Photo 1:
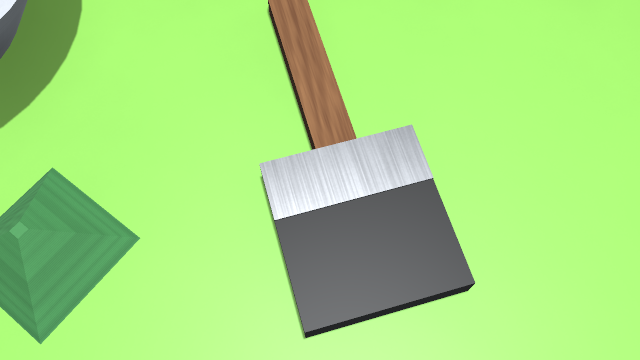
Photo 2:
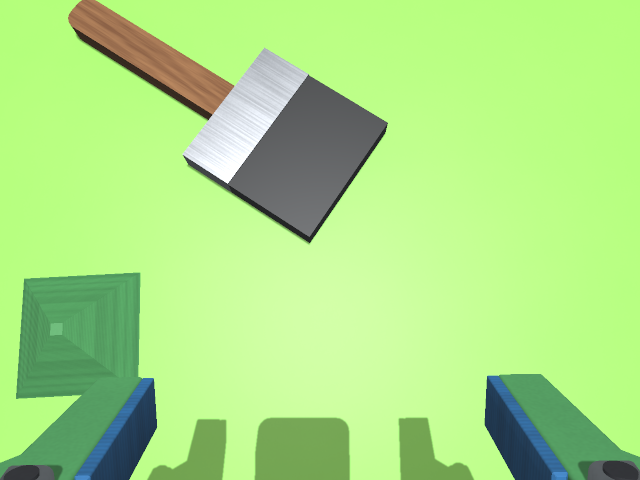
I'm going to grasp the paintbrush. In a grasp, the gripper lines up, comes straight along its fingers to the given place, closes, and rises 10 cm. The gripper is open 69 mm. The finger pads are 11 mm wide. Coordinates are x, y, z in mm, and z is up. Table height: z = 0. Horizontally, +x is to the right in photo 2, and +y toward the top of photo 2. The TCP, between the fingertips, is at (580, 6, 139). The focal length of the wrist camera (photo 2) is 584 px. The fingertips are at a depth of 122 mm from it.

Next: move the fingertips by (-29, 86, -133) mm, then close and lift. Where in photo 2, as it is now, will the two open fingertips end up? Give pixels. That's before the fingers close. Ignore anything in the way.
(184, 203) and (332, 202)

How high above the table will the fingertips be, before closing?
6 mm

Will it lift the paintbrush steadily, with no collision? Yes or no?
No
